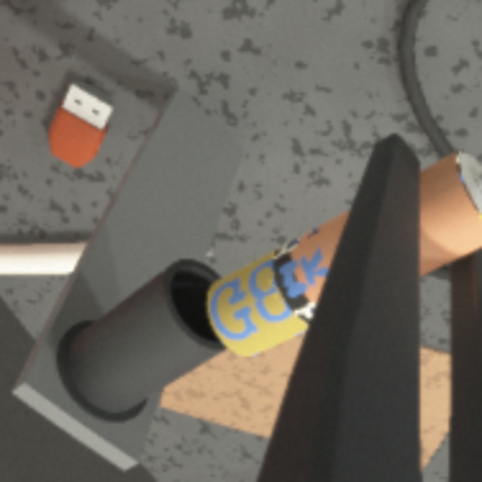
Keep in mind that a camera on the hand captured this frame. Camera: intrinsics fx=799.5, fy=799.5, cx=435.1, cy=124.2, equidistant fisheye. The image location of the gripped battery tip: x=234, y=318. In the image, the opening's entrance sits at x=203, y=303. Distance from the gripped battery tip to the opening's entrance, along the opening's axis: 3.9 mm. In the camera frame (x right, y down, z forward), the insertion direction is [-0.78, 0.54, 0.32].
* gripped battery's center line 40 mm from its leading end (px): x=427, y=220
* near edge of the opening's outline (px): x=180, y=318
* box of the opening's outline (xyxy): [170, 266, 235, 342]
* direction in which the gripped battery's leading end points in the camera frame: [-0.84, 0.47, 0.28]
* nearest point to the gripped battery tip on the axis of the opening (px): x=217, y=294
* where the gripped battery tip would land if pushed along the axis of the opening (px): x=220, y=328
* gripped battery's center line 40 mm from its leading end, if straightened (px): x=411, y=203
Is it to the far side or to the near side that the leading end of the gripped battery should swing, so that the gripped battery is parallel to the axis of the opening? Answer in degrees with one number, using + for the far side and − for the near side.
+3
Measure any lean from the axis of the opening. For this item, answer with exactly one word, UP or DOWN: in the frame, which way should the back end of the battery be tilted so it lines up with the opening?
UP
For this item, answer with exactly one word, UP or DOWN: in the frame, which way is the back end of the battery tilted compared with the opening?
DOWN
